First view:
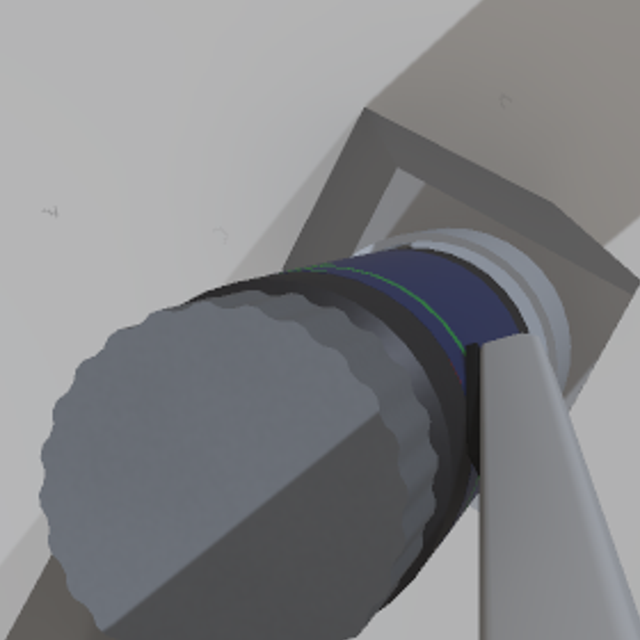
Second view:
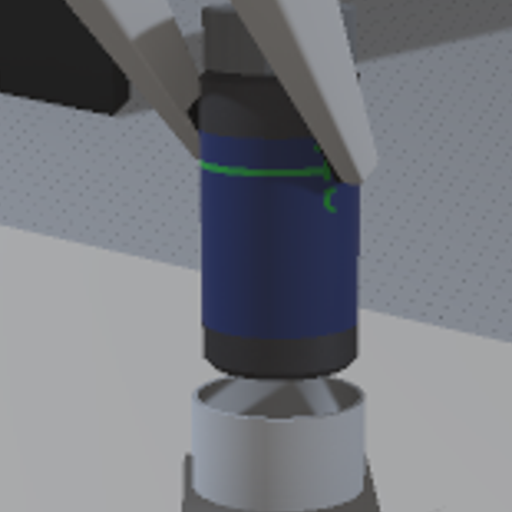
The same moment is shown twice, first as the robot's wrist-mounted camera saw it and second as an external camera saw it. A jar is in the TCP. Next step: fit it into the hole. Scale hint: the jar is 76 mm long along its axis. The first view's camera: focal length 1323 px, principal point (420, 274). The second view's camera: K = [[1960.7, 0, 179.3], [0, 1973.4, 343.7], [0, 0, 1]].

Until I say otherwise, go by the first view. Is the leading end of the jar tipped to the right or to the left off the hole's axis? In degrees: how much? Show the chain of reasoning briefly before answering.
Leading end at (416, 368)
50 mm back along its center line: (310, 437)
If it were straight, that would be at (313, 435)
The difference has a component of 3.7 px to the left
At about 9.52 px/mm, that's 3.7 / 9.52 = 0.4 mm
Its tail end leans asin(0.4 / 50) = 0° that way
Answer: 0 degrees
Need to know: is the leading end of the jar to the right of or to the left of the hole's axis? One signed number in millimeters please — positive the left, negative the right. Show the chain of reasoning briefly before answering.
Leading end at (416, 368), hole at (425, 364)
Gap along the axis ≈ 7.2 mm
Pushed straight in, it lands at (426, 361)
Its miss has a component of 1.2 px to the right
Scale that way ≈ 6.84 px/mm
Offset = 1.2 / 6.84 = 0.2 mm
Answer: -0.2
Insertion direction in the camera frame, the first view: [0.20, -0.07, 0.98]
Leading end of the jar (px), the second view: (280, 362)
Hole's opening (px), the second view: (278, 394)
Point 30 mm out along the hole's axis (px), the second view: (278, 259)
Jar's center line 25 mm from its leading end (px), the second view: (280, 249)
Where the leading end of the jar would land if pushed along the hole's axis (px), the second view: (280, 394)
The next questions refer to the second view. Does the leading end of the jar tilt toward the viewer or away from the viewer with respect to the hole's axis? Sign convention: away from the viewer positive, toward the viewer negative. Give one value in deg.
0
